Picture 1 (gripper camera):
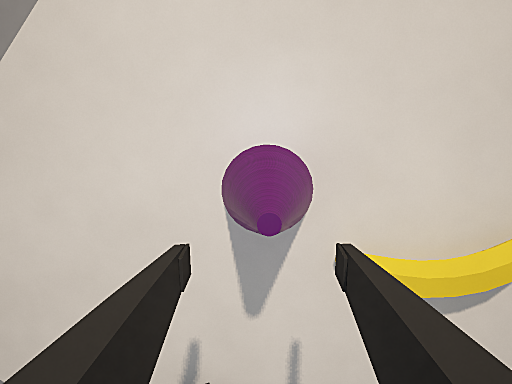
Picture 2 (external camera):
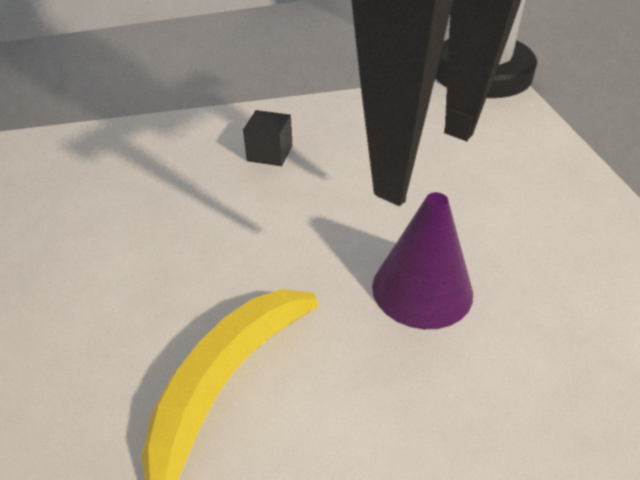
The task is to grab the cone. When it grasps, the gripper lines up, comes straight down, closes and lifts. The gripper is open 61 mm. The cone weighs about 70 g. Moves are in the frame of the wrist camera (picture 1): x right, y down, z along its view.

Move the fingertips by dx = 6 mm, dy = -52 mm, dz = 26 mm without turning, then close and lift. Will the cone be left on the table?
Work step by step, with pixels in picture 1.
Open fingertips: (213, 143) and (336, 142)
Their height above the table: 46 mm
Way in: clear.
Between the pads: nothing. They close 14 mm to the side of it.
Answer: Yes
